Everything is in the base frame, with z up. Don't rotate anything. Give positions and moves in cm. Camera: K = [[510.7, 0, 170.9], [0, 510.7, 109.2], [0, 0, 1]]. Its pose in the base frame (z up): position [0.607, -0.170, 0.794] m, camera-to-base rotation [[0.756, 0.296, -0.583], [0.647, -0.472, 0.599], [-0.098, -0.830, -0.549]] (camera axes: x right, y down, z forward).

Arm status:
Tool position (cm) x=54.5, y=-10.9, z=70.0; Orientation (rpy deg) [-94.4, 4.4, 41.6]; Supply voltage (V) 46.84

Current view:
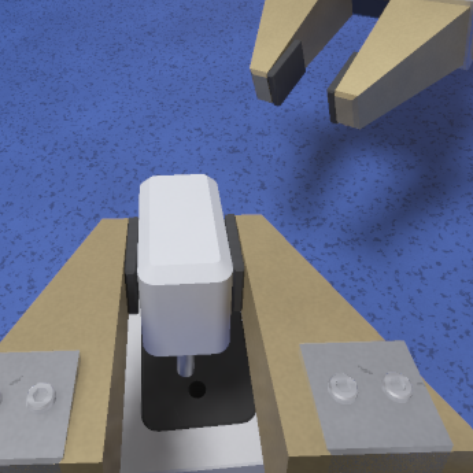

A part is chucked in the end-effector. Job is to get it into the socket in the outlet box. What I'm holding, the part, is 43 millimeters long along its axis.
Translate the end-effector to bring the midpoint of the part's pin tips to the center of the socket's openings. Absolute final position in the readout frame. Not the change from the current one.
x=54.5, y=-10.6, z=68.7

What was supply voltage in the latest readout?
46.84 V
